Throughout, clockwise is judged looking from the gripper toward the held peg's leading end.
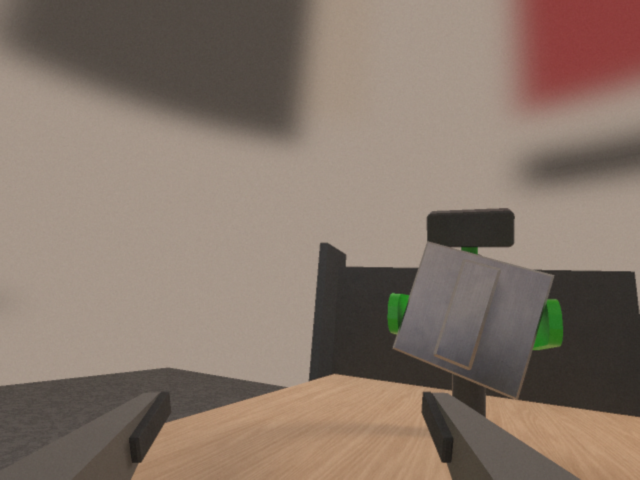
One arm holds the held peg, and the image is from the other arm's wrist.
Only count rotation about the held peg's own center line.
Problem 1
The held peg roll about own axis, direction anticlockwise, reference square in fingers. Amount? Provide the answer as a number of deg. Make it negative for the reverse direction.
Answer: 17
